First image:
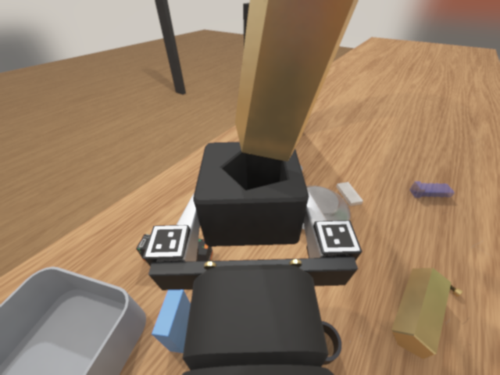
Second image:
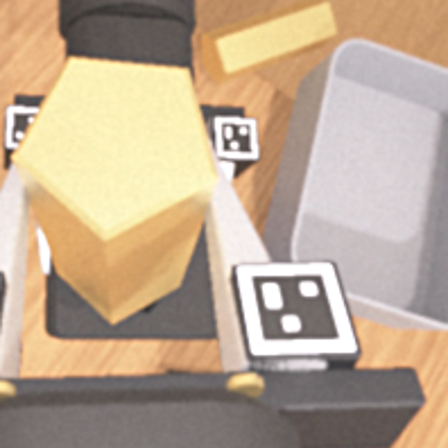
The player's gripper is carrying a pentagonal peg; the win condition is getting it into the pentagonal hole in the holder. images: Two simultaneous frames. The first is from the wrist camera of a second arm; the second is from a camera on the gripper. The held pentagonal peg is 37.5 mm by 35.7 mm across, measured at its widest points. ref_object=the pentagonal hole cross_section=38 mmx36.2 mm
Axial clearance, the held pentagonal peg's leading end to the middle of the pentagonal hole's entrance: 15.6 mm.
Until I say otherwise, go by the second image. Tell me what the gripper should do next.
Tilt the pentagonal peg's tail end 10.0 deg right and 8.9 deg toward the bottom of the picture, pivoting on its tip. Turn it 25.6 deg counterclockwise, as seen from its tail end. Move the pentagonal peg 5.9 mm right and 4.1 mm toward the top of the picture. Then guide it straight in.
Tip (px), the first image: [267, 138]
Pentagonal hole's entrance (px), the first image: [256, 166]
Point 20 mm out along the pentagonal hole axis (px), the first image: [256, 135]
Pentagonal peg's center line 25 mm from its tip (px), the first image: [278, 95]
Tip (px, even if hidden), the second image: [120, 260]
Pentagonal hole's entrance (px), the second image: [129, 253]
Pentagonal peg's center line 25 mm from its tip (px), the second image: [119, 238]
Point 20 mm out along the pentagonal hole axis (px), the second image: [141, 246]
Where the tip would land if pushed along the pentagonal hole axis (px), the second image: [112, 265]
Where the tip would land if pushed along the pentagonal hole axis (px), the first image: [266, 161]
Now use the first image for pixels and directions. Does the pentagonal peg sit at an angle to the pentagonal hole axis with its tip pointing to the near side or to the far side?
Far side
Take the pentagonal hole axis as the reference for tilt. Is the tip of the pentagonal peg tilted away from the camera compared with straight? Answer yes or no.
yes
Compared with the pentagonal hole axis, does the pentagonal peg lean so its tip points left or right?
Left
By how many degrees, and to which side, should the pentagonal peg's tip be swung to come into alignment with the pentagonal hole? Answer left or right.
10.5 degrees, right
